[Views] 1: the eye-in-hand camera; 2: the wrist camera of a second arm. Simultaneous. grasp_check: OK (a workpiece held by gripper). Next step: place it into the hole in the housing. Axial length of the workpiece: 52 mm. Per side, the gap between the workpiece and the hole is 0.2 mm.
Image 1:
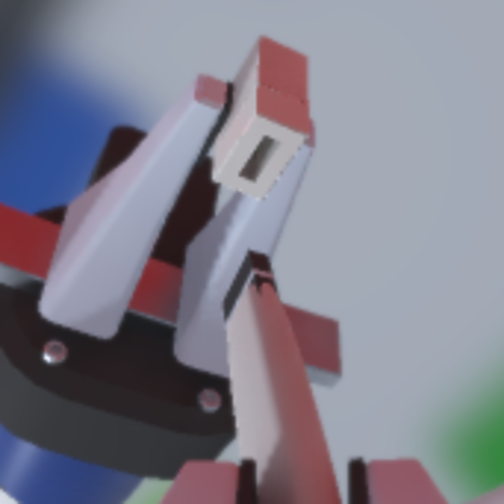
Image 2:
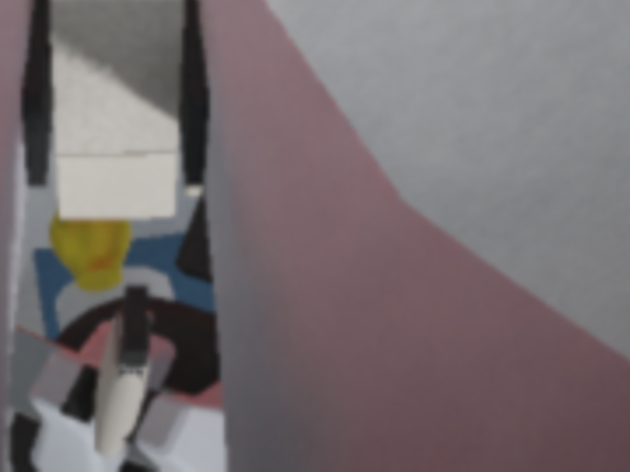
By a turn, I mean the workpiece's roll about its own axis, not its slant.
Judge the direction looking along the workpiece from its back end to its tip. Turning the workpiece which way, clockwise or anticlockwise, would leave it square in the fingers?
anticlockwise
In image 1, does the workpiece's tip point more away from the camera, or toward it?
away
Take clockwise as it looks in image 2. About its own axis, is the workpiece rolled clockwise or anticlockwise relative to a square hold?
anticlockwise
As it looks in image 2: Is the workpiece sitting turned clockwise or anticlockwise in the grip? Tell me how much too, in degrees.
26° anticlockwise
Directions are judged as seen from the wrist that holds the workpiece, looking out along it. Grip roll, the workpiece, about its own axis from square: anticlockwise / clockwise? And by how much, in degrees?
26° clockwise
